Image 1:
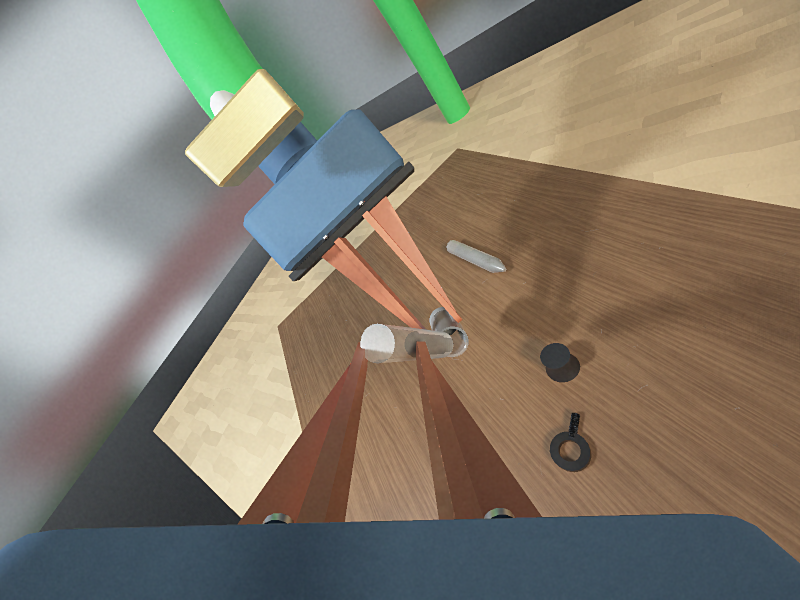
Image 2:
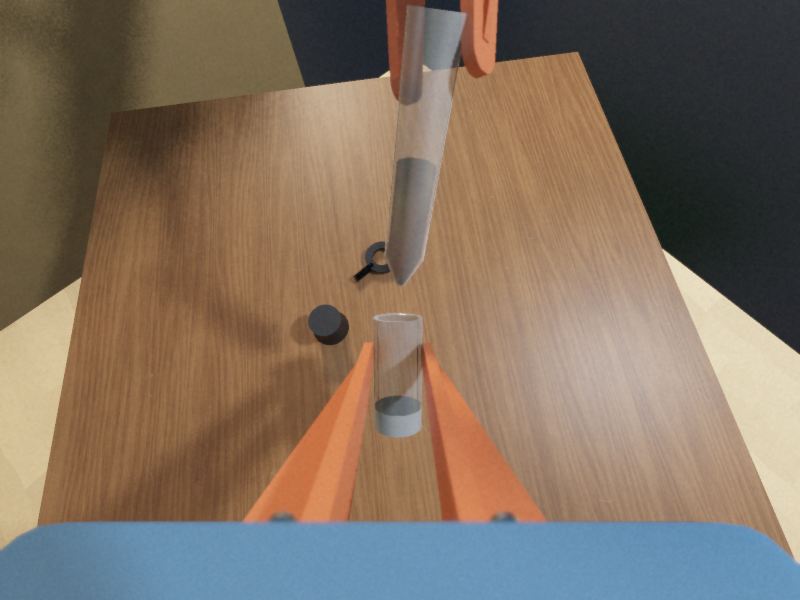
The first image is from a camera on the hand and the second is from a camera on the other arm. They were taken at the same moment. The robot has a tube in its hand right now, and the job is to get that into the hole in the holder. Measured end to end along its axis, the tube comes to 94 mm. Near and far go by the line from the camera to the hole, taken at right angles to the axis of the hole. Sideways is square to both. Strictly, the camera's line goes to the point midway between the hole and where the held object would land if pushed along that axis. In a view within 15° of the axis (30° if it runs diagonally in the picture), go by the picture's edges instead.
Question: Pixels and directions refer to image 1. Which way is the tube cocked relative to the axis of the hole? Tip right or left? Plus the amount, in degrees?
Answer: right, 16 degrees
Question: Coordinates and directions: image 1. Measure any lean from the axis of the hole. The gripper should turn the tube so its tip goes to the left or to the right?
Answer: So the tip goes to the left.
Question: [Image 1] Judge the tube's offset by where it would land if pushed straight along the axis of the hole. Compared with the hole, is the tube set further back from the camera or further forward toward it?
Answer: Further forward
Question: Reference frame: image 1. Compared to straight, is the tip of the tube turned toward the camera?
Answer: No
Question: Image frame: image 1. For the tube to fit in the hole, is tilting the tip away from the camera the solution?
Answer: No
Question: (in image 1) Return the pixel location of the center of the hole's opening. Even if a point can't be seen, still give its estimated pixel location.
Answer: [452, 342]
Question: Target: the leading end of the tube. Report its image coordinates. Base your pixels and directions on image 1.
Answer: [448, 344]
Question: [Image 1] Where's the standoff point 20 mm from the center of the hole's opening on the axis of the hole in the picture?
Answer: [456, 352]
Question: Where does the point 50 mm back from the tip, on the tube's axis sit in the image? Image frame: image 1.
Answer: [418, 344]
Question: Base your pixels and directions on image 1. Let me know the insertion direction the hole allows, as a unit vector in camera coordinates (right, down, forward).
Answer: [0.00, -0.24, 0.97]
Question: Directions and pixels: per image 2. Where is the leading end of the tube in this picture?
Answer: [400, 283]
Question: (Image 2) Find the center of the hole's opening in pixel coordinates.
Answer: [397, 317]
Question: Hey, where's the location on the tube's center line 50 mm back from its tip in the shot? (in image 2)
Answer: [415, 172]
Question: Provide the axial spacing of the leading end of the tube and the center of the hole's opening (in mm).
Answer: 16 mm
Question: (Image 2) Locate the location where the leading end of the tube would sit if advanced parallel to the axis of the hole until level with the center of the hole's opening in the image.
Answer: [400, 320]
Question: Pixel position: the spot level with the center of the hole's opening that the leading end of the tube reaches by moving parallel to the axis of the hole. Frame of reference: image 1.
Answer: [444, 336]
